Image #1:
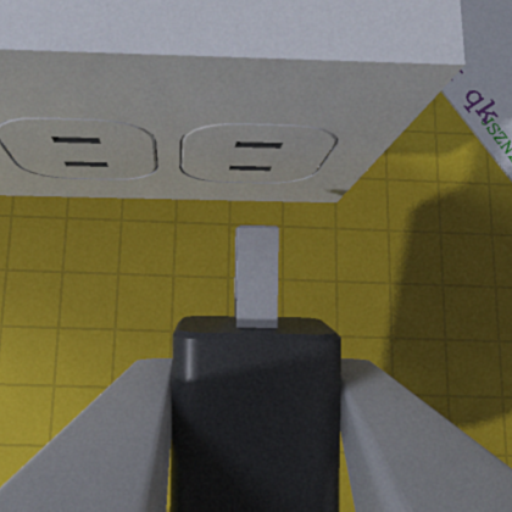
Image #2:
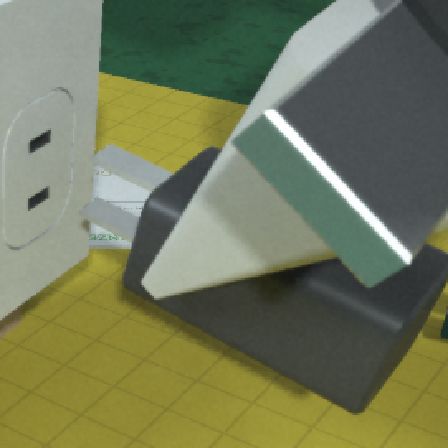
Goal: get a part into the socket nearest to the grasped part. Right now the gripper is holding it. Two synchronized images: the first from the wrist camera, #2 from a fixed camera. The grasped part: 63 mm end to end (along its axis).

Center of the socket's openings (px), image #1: (254, 157)
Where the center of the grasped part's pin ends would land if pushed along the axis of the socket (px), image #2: (39, 164)
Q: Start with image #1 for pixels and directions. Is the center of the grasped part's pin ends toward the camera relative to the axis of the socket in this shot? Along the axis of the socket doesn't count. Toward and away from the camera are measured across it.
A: Yes
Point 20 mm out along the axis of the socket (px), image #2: (126, 195)
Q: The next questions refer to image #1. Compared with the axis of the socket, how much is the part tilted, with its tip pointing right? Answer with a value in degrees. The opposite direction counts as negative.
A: +1.2
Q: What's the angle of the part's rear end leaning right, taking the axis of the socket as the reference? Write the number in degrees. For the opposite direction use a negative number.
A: -1.2
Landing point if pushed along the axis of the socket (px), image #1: (255, 154)
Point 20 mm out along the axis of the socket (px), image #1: (254, 272)
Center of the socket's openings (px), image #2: (39, 170)
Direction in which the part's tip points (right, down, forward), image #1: [0.02, -1.00, 0.02]
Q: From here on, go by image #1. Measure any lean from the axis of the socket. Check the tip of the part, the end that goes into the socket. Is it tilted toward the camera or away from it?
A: Toward the camera
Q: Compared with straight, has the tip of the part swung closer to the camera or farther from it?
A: closer
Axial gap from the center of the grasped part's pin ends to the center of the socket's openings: 12 mm
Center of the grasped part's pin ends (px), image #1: (255, 226)
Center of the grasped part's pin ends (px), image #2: (93, 179)
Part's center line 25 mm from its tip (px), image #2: (207, 236)
